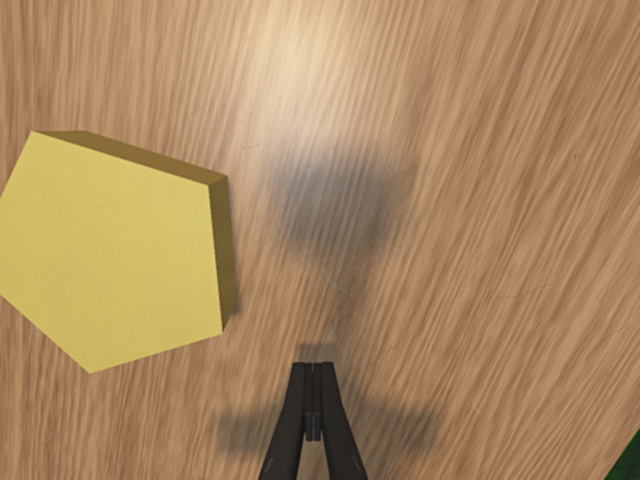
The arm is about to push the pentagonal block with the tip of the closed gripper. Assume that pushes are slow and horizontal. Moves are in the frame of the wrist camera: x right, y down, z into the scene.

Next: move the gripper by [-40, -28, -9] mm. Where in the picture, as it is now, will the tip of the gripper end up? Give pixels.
[185, 299]

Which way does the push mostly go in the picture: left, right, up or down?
left

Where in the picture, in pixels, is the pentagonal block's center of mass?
[126, 252]

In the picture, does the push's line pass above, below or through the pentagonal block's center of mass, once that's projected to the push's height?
Through it

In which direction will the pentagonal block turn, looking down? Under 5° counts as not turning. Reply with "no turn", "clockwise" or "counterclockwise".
no turn
